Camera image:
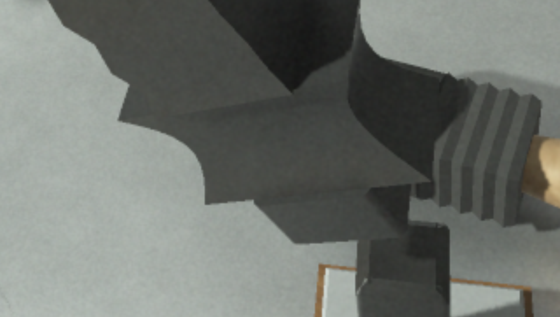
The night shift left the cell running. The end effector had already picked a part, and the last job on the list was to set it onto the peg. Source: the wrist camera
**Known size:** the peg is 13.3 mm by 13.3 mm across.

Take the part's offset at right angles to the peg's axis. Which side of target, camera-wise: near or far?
Far.
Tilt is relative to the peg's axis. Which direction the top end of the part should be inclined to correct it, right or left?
It should be inclined to the right.
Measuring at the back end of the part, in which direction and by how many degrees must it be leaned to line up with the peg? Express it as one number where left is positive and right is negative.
-25°
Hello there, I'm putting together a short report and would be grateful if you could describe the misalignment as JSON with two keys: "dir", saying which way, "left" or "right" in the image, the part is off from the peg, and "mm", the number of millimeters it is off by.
{"dir": "left", "mm": 6.0}
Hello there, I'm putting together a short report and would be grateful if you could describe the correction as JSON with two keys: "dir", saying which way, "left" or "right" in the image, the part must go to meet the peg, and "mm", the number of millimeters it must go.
{"dir": "right", "mm": 6.0}
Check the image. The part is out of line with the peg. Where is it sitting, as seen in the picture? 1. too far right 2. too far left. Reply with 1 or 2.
2
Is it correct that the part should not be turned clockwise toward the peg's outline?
Yes
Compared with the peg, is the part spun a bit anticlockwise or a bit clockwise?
clockwise
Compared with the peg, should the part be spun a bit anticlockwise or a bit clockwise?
anticlockwise
